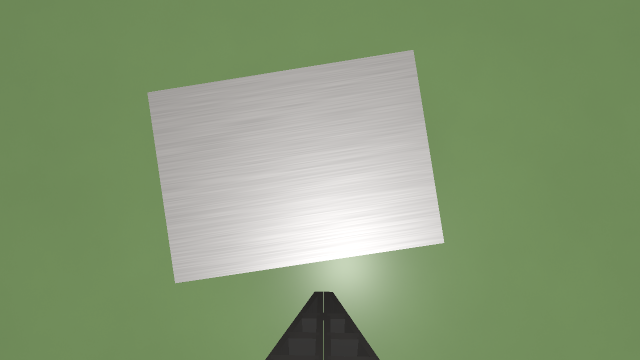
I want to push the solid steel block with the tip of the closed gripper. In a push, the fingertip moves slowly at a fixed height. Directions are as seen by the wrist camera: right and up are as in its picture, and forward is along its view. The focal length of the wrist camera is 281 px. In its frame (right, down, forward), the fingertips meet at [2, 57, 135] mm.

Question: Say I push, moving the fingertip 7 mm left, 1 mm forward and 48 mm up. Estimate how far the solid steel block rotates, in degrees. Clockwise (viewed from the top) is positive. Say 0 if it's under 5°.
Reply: 0

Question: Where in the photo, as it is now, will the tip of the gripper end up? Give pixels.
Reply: [309, 199]

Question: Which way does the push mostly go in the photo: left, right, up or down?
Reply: up

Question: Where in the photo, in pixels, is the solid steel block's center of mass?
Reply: [301, 170]

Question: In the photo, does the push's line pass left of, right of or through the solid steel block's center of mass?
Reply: Through it
